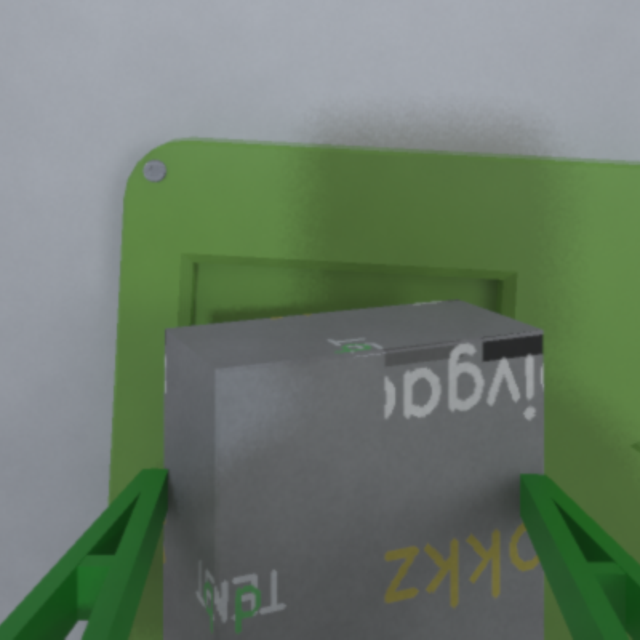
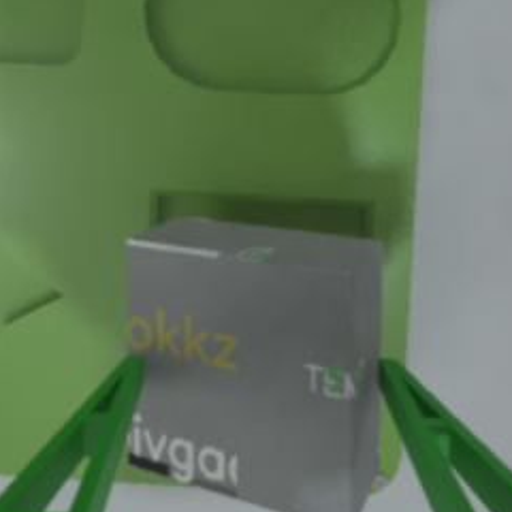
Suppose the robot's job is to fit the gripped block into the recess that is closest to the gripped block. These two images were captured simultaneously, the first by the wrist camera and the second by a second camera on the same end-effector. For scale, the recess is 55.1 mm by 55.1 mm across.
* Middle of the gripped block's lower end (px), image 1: (319, 474)
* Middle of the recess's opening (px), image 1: (339, 429)
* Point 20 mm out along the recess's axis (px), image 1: (343, 478)
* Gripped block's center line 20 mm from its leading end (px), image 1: (379, 525)
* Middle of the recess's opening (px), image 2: (256, 306)
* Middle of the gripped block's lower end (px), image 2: (274, 333)
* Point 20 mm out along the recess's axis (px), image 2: (258, 336)
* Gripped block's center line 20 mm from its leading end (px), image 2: (238, 370)
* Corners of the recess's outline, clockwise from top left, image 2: (157, 196), (367, 208), (355, 416), (146, 404)
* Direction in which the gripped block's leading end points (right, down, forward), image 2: [0.43, -0.04, 0.90]
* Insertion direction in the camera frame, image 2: [0.01, -0.01, 1.00]
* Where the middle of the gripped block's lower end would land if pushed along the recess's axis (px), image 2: (270, 306)
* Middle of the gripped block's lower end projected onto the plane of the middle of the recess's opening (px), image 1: (318, 429)
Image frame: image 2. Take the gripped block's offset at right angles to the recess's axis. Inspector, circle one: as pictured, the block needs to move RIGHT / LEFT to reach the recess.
Left
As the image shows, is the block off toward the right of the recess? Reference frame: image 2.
Yes
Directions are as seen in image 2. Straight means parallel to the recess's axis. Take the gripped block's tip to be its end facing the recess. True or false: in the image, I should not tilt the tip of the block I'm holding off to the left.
False
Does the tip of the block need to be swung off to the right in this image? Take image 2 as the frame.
No.
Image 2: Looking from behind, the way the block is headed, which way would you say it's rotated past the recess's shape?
Counterclockwise.
